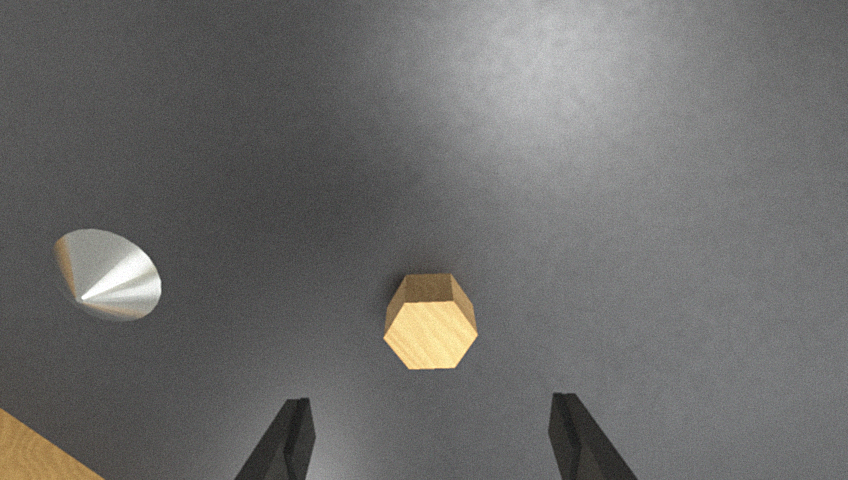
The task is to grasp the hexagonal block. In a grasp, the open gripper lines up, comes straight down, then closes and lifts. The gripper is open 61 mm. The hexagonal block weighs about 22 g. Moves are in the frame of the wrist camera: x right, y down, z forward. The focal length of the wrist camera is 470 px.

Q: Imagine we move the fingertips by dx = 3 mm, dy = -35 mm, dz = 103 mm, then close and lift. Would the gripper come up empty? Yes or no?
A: Yes
